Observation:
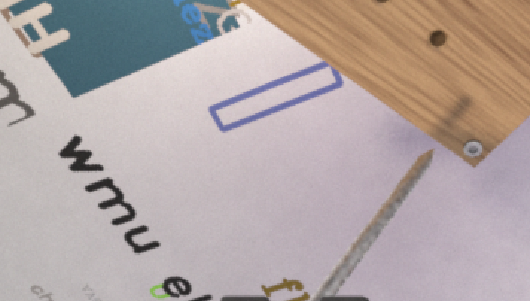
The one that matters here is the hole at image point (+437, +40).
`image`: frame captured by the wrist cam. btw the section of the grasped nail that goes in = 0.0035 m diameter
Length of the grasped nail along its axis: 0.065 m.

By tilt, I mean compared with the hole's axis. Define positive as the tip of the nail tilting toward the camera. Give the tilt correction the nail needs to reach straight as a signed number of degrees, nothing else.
-3
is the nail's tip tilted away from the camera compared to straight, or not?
no
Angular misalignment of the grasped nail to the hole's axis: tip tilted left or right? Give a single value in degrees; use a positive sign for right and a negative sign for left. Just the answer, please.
22
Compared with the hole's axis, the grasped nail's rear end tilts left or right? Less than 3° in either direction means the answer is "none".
left
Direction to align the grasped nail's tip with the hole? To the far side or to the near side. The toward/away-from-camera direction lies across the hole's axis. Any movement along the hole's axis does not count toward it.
near side
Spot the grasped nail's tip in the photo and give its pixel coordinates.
(433, 149)
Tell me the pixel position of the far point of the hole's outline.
(437, 48)
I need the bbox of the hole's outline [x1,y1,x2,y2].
[429, 32, 446, 48]
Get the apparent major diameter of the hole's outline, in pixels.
17
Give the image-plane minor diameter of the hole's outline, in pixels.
16
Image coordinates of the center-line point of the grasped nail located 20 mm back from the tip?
(395, 200)
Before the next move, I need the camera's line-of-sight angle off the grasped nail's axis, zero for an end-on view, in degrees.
42
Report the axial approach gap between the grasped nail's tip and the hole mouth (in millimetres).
36
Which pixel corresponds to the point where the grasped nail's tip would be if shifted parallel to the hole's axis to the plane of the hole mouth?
(439, 71)
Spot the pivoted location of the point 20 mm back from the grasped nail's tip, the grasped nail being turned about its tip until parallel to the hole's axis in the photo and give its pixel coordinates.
(429, 203)
